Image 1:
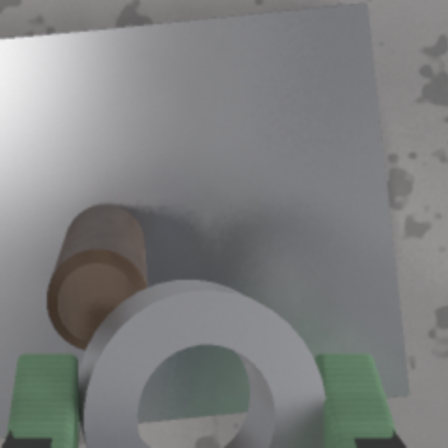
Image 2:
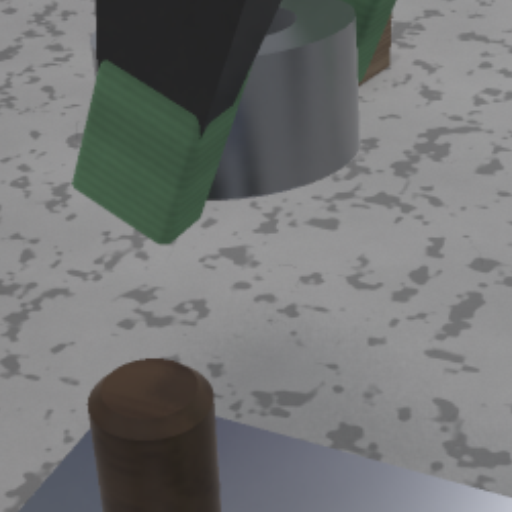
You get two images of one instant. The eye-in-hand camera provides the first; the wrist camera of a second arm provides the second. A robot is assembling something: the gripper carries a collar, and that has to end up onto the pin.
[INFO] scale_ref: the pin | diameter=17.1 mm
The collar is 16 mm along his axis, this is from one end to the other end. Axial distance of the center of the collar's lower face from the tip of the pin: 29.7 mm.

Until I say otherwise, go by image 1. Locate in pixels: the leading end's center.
[187, 393]
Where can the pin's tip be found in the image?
[97, 303]
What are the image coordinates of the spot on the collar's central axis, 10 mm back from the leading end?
[199, 407]
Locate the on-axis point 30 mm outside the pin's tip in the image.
[90, 349]
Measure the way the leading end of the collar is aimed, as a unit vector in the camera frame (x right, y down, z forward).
[-0.10, 0.14, 0.98]
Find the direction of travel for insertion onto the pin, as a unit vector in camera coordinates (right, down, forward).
[0.00, 0.04, 1.00]
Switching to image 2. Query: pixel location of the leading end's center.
[232, 154]
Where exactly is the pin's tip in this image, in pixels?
[149, 387]
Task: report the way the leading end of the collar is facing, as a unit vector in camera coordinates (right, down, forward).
[0.11, 0.86, 0.49]
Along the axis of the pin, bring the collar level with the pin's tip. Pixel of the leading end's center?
[241, 347]
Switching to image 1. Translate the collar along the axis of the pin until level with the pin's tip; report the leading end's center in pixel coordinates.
[179, 340]
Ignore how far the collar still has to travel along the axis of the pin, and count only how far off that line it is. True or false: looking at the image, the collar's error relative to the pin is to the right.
True
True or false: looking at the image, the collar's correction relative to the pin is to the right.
False
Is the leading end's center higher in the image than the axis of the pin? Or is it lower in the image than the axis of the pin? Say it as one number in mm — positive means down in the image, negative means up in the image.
6
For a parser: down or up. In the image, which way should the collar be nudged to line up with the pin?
up
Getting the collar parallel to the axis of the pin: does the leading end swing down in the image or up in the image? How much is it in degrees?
6° up
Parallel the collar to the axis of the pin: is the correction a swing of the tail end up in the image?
no
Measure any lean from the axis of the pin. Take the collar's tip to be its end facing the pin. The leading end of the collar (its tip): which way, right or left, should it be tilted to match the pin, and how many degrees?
Right, 6°
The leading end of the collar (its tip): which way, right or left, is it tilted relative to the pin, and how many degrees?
Left, 6°
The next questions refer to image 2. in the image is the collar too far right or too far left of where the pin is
too far right
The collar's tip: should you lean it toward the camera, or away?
away
